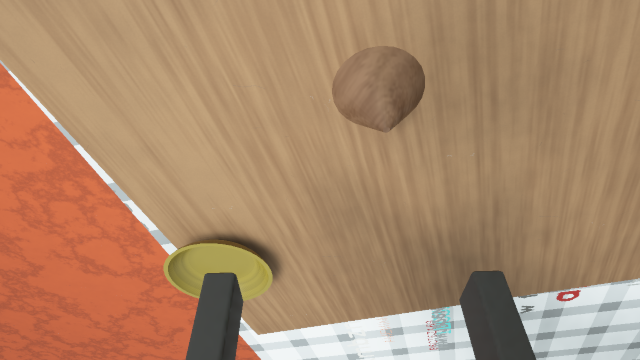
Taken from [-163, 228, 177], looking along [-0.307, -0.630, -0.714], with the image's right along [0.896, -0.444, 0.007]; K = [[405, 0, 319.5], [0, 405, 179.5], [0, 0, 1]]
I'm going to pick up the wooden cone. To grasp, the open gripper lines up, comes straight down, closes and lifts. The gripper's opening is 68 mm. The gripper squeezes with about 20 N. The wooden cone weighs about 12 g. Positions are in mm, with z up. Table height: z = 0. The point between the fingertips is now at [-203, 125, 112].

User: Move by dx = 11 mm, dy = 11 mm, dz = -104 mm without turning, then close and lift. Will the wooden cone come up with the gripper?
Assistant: No.

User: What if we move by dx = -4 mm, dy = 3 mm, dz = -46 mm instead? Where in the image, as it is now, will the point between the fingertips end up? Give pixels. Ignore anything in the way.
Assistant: [332, 178]

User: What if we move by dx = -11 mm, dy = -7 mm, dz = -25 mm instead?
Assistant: [327, 243]

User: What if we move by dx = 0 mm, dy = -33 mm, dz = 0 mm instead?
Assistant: [389, 331]

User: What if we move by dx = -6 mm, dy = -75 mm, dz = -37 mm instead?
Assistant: [397, 294]
